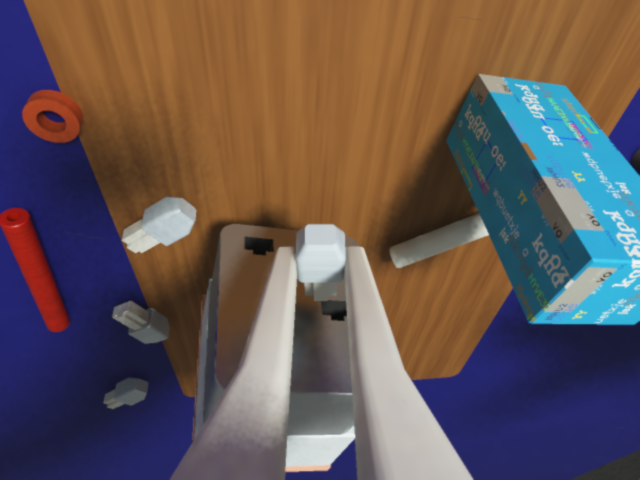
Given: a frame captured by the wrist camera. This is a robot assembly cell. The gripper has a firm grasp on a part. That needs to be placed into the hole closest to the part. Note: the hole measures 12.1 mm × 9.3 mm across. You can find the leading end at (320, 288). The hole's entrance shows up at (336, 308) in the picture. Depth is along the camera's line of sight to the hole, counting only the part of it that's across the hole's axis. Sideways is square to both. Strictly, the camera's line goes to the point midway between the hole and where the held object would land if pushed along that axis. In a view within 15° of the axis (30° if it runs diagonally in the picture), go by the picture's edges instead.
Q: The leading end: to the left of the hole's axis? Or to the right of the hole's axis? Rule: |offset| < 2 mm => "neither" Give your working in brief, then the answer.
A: Leading end at (320, 288), hole at (336, 308)
Gap along the axis ≈ 8.6 mm
Pushed straight in, it lands at (314, 300)
Its miss has a component of 22.4 px to the left
Scale that way ≈ 2.55 px/mm
Offset = 22.4 / 2.55 = 8.8 mm
Answer: Left

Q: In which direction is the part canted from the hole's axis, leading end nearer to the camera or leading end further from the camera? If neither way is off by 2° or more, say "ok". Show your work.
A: Leading end at (320, 288)
30 mm back along its center line: (320, 242)
If it were straight, that would be at (345, 236)
The difference has a component of 13.3 px nearer to the camera
At about 2.13 px/mm, that's 13.3 / 2.13 = 6.2 mm
Its tail end leans asin(6.2 / 30) = 12° that way, so its leading end points further from the camera
Answer: Further

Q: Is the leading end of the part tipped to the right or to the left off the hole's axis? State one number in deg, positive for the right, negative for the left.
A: +12
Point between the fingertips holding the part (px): (320, 255)
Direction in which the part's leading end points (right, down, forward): [0.00, 0.59, 0.81]
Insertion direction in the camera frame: [-0.27, 0.65, 0.71]
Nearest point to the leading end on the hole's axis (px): (342, 295)
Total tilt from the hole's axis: 17°
